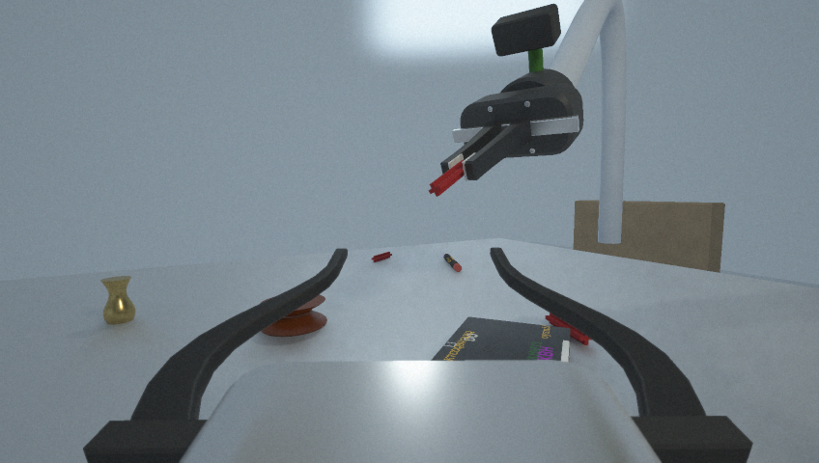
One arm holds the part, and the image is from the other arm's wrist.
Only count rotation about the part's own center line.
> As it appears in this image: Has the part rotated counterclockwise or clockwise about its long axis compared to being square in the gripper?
Counterclockwise
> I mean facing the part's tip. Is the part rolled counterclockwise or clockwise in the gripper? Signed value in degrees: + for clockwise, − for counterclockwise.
-21
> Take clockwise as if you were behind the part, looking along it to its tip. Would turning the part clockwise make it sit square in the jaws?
No
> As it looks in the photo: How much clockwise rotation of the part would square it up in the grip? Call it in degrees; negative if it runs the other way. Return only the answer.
21
